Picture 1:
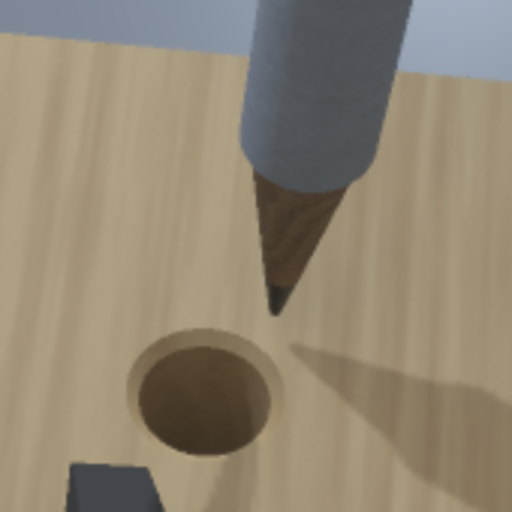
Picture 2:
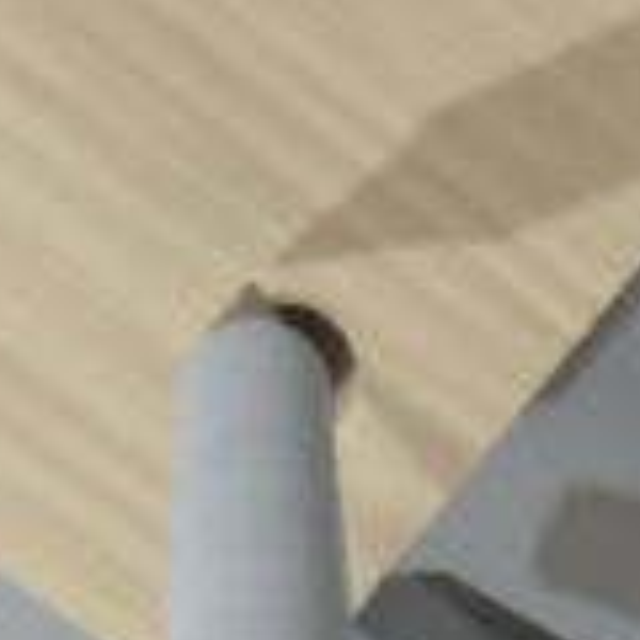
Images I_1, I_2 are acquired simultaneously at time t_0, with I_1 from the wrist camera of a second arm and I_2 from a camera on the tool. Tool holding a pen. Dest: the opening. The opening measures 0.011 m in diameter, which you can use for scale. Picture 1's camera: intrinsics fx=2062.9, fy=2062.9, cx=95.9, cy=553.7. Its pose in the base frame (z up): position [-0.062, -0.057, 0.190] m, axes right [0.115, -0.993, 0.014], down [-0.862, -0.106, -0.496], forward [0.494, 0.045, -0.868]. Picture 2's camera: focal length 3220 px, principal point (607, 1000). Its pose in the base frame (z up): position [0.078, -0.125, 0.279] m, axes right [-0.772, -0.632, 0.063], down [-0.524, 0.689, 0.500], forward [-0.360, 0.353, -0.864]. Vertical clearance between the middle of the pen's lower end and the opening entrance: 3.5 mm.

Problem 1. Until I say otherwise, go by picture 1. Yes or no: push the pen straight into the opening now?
No. Shift the pen 5 mm to the left and 7 mm nearer to the camera. Then push it straight in.
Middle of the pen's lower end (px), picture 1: (275, 311)
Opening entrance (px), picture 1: (205, 393)
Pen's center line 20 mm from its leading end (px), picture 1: (304, 158)
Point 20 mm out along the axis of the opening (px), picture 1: (221, 241)
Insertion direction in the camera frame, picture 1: [-0.01, 0.50, 0.87]
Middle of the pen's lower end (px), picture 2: (250, 288)
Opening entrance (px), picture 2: (283, 378)
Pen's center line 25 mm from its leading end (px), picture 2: (254, 408)
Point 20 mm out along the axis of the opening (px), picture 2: (276, 475)
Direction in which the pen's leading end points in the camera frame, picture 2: [-0.10, -0.50, 0.86]
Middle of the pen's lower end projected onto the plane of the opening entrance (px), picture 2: (252, 273)
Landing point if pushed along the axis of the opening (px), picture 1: (271, 336)

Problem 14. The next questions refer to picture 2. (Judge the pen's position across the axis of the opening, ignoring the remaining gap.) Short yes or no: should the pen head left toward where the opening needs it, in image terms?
No

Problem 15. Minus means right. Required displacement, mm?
-3 mm
